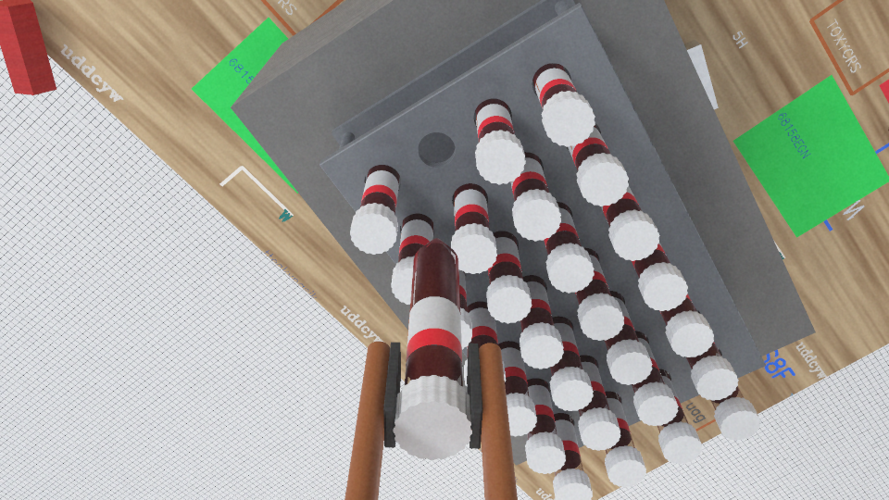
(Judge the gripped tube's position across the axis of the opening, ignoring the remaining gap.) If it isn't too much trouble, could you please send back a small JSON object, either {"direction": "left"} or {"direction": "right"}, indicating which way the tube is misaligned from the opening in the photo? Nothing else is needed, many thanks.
{"direction": "right"}
